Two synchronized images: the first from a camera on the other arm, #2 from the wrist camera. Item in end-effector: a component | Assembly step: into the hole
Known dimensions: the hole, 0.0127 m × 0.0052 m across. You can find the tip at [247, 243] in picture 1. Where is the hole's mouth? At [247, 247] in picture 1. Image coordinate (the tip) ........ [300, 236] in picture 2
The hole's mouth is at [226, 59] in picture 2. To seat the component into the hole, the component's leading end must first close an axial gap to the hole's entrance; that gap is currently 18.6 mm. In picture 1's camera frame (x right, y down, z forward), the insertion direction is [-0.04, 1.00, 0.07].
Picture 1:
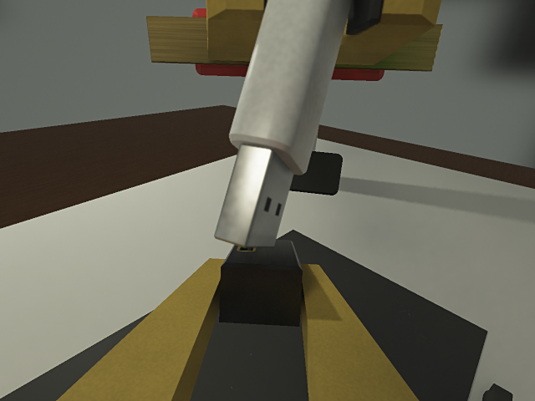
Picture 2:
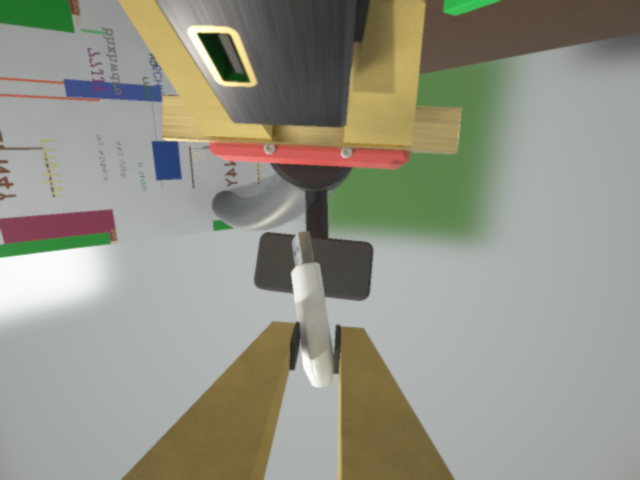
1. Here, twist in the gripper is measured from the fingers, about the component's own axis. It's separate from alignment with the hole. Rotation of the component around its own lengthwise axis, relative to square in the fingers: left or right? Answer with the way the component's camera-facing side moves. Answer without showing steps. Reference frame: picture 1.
Left
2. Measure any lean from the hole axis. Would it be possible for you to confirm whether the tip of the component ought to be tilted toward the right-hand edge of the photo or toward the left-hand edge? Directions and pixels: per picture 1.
It ought to be tilted toward the right-hand edge.
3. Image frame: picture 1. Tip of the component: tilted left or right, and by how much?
Left by 13°
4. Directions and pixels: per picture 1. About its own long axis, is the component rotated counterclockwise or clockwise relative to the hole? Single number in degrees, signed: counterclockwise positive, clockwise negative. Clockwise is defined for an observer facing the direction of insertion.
-18
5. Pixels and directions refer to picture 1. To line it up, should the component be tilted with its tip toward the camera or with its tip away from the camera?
Tilt it 7° with its tip away from the camera.
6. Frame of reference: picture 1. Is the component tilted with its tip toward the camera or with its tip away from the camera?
It's tilted 7° with its tip toward the camera.
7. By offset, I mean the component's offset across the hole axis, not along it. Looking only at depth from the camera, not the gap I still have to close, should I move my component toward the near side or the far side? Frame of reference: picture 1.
Toward the far side.
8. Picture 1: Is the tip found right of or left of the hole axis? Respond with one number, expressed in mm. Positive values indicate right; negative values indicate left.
0.0
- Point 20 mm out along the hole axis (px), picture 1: [249, 198]
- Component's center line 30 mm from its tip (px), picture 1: [303, 39]
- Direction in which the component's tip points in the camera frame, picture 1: [-0.27, 0.96, -0.06]
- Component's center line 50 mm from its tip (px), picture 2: [320, 376]
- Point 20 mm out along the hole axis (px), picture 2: [214, 181]
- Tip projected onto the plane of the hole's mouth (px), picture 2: [303, 188]
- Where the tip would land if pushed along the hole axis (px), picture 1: [242, 373]
